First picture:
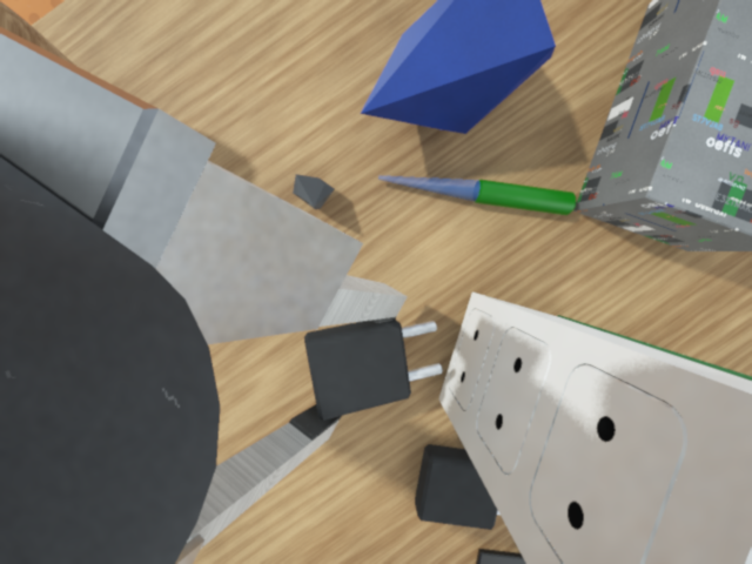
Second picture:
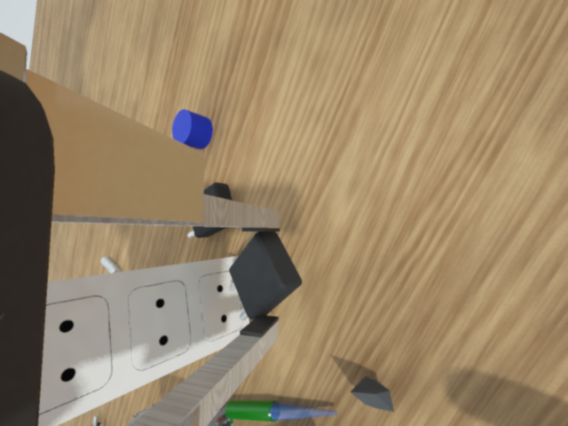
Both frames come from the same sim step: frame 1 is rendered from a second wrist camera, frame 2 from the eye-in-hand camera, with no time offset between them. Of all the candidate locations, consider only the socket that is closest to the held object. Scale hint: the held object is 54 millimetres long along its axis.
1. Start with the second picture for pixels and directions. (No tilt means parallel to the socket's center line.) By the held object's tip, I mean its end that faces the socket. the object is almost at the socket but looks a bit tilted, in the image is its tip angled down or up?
its tip is angled down.
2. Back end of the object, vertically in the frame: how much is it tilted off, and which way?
23°, up
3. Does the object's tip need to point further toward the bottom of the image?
No
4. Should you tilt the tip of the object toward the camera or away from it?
toward
